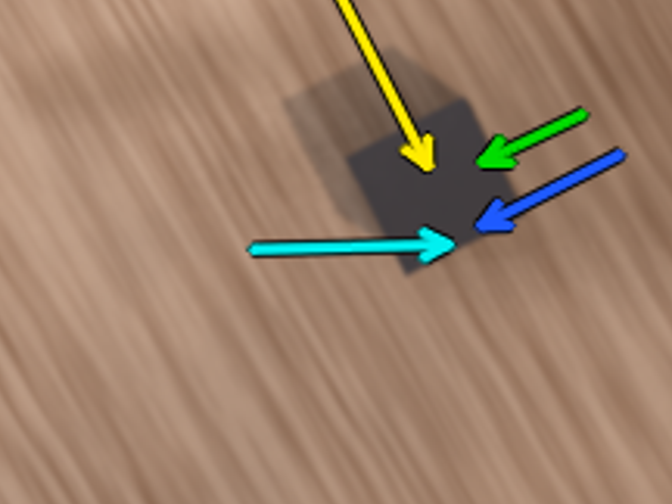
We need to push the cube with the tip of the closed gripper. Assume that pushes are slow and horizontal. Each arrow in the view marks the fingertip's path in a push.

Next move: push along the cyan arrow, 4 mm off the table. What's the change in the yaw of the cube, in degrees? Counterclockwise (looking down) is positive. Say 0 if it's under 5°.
42
